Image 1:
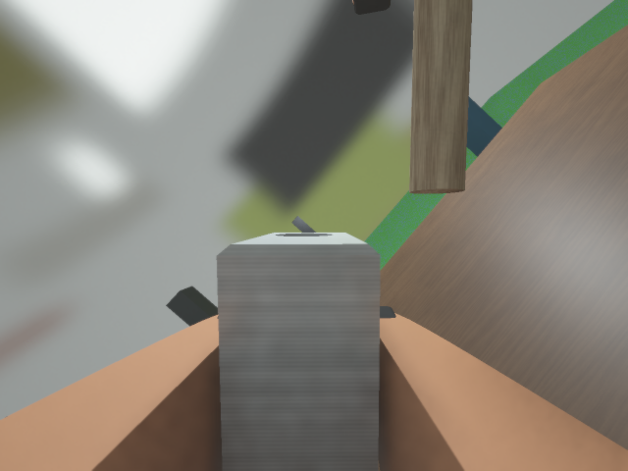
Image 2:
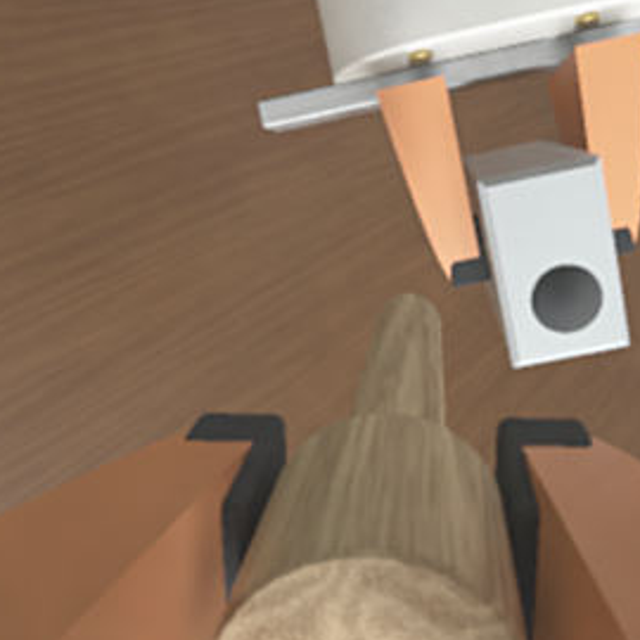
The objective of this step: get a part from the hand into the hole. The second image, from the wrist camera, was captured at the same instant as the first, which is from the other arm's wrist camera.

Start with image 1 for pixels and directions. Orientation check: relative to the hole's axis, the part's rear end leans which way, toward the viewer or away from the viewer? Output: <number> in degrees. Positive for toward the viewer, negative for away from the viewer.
0.6

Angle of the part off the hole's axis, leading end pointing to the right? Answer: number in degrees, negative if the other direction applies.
-0.4

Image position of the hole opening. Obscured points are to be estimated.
[304, 234]

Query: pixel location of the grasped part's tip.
[435, 191]

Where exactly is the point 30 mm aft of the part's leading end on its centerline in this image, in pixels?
[440, 50]

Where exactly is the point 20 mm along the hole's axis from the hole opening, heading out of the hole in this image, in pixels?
[303, 150]

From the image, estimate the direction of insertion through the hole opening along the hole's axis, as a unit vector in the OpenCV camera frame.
[0.00, 1.00, 0.06]

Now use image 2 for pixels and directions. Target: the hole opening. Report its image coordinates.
[566, 299]

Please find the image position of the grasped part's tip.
[408, 324]

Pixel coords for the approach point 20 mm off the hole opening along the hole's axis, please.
[595, 337]

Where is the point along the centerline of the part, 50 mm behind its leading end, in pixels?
[389, 499]

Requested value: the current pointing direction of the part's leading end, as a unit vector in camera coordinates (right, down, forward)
[0.02, -0.19, 0.98]

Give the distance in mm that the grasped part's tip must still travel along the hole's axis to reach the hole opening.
9.7 mm

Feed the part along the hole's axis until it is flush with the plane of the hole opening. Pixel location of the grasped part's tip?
[410, 307]

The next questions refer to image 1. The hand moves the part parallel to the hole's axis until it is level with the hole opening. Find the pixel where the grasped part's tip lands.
[434, 235]

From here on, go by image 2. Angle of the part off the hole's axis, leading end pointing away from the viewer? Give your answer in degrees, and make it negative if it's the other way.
0.7
